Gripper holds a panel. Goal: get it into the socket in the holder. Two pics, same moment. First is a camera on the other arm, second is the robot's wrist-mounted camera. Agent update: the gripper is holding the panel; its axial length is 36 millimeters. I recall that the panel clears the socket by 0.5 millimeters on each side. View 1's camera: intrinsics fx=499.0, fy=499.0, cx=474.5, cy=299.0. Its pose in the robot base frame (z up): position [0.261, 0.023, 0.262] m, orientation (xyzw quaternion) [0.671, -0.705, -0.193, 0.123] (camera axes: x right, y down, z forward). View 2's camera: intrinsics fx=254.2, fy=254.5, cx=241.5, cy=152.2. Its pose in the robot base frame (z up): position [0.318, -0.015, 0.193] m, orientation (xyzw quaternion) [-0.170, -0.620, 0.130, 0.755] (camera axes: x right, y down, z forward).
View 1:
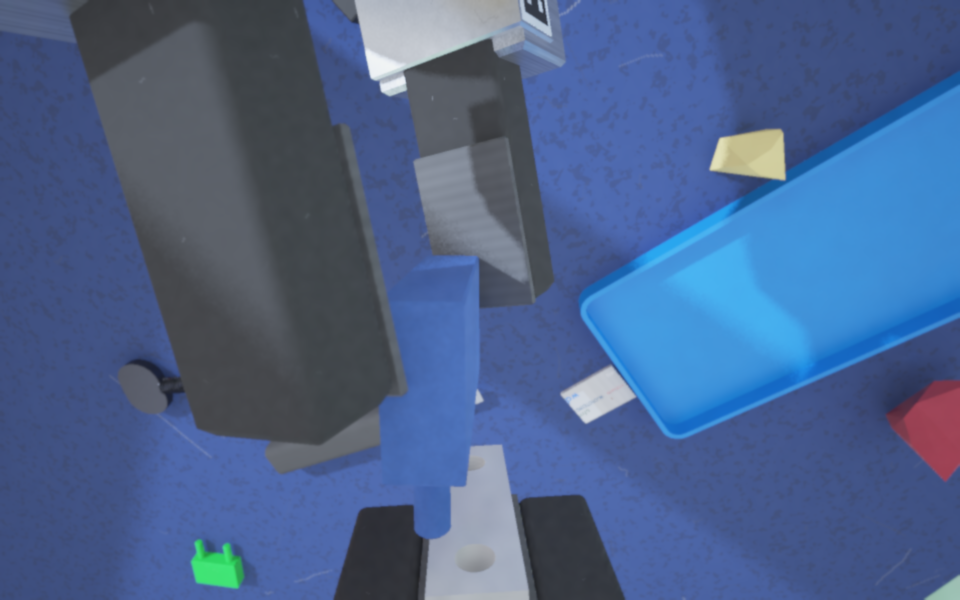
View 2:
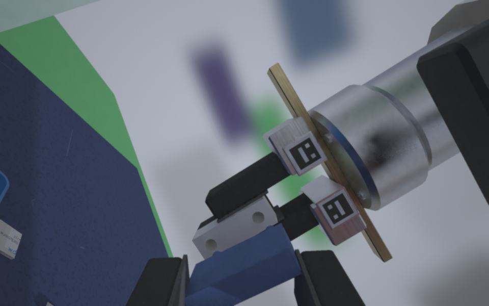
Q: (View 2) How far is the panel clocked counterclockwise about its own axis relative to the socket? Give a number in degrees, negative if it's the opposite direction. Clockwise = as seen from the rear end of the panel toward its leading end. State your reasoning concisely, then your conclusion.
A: Across its leading end, its midline runs from [213, 257] to [275, 228]
Matched to the socket, that would run from [214, 260] to [274, 225]
So it's rolled about 5° clockwise
So: -5

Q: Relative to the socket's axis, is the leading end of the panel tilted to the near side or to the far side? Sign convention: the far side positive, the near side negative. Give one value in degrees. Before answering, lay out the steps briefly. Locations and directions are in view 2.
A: If it were straight, the panel would be seen about 27° from end-on
It's seen about 24° from end-on
Its rear end leans 27 - 24 = 3° to the near side, so its leading end points to the far side
So: 3

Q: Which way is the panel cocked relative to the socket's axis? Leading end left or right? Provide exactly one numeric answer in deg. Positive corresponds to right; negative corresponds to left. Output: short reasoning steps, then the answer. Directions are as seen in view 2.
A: Leading end at [244, 243]
30 mm back along its center line: [242, 276]
If it were straight, that would be at [241, 280]
The difference has a component of 0.0 px left
At about 2.64 px/mm, that's 0.0 / 2.64 = 0.0 mm
Its rear end leans asin(0.0 / 30) = 0° that way
So: 0

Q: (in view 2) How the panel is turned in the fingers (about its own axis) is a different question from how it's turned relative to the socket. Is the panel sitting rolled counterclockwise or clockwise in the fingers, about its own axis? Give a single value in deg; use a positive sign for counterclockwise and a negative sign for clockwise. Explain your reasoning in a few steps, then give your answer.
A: Across its leading end, its midline runs from [213, 257] to [275, 228]
Square in the fingers, that would run from [209, 243] to [279, 242]
So it's rolled about 25° counterclockwise
So: 25

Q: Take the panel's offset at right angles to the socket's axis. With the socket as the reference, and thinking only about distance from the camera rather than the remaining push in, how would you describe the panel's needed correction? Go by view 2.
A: Closer to the camera
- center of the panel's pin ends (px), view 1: [443, 474]
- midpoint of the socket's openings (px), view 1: [472, 502]
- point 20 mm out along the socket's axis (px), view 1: [467, 401]
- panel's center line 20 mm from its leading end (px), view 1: [441, 366]
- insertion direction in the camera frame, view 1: [0.04, 0.98, 0.19]
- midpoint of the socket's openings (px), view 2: [234, 231]
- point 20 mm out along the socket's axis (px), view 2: [231, 250]
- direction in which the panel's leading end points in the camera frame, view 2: [0.03, -0.07, 1.00]
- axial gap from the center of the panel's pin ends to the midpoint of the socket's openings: 8.1 mm
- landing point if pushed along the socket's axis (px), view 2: [244, 235]
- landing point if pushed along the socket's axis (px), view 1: [446, 515]

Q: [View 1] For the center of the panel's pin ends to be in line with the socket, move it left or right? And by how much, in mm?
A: 4.9 mm right

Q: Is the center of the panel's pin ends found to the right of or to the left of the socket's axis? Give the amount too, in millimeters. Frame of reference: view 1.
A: 4.9 mm left
